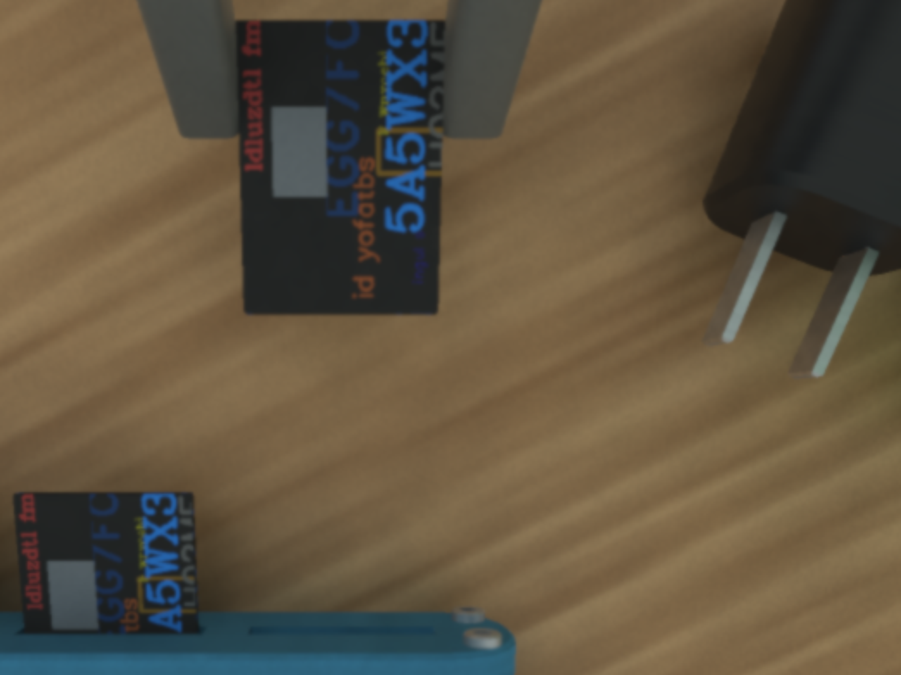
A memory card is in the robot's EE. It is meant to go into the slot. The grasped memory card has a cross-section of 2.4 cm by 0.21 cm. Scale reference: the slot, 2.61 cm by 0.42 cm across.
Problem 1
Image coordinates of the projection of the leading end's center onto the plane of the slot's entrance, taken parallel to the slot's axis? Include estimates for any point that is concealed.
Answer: [341, 639]
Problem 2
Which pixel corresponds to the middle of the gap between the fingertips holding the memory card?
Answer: [340, 101]
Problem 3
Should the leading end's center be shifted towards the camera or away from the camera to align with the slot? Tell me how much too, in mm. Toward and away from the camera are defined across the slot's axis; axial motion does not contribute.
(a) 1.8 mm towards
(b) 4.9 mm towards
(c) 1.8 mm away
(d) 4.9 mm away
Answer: d
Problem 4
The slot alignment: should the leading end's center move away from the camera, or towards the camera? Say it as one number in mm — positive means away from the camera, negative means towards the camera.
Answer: 4.9
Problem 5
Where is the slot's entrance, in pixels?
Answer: [341, 630]
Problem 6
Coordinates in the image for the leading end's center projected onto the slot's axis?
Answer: [341, 318]
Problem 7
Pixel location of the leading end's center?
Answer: [341, 313]
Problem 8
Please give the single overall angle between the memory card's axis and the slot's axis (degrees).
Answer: 0°
